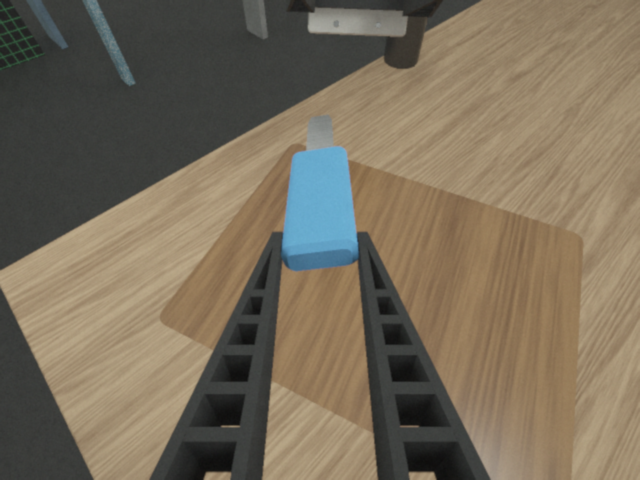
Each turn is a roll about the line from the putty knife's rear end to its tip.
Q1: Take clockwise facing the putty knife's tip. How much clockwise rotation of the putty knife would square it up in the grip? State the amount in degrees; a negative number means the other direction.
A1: -9
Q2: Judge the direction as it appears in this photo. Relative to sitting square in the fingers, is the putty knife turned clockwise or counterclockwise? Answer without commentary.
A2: counterclockwise
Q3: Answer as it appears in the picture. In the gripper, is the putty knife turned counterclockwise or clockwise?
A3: counterclockwise
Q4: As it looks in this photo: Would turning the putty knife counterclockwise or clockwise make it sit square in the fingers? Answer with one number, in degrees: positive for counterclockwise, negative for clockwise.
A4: -9
